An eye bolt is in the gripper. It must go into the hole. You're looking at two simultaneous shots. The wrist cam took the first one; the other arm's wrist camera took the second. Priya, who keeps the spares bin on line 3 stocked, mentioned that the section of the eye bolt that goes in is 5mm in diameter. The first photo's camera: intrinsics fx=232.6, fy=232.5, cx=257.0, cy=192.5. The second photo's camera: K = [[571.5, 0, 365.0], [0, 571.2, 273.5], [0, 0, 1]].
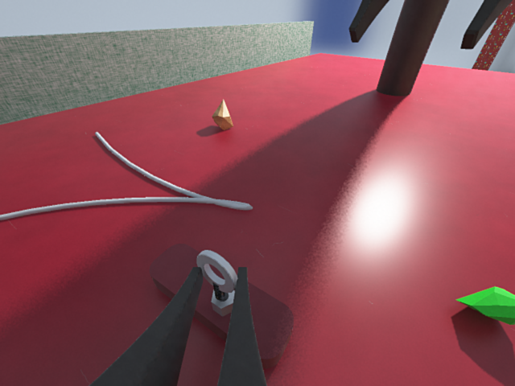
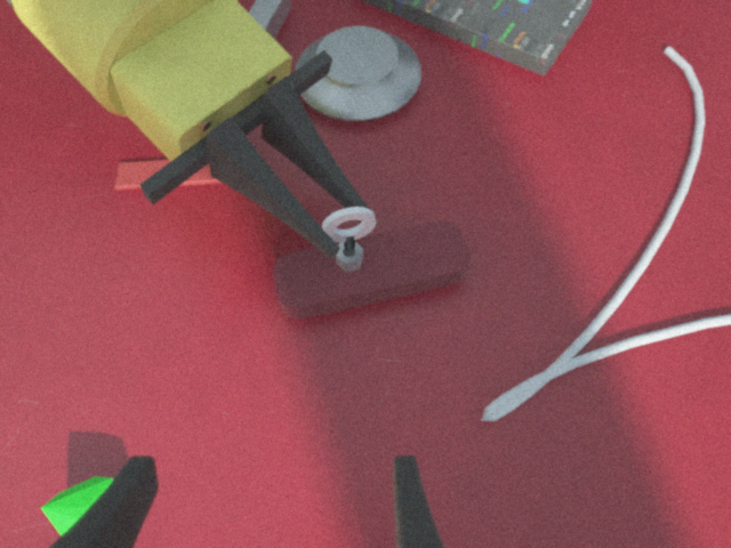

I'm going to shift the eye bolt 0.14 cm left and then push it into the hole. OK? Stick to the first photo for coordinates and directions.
No. That move goes the wrong way. Swing the eye bolt's top 3° to the near side, pivoting on its tip. Shift the eye bolt 0.14 cm right. Then guide it straight in.

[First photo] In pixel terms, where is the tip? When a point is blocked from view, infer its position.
(220, 295)

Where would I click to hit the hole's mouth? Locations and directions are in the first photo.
(223, 296)

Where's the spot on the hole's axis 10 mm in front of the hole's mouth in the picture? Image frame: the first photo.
(221, 285)

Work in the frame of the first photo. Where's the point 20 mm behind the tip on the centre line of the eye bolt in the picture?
(216, 270)

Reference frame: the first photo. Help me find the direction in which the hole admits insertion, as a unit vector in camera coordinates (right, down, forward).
[0.00, 0.79, 0.62]

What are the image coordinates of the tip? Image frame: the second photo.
(349, 246)

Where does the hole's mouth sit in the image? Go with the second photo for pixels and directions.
(349, 251)

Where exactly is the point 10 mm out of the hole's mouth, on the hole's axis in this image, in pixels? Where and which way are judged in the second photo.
(347, 239)

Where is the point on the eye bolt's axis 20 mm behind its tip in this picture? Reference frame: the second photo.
(349, 223)

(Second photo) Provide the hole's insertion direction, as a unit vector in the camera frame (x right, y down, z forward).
[0.02, 0.47, 0.88]

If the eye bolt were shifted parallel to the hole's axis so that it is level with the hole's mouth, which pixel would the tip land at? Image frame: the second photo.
(349, 248)

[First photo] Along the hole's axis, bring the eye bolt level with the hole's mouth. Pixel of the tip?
(220, 297)

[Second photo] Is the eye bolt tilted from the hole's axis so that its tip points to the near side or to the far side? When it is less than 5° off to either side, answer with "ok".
ok
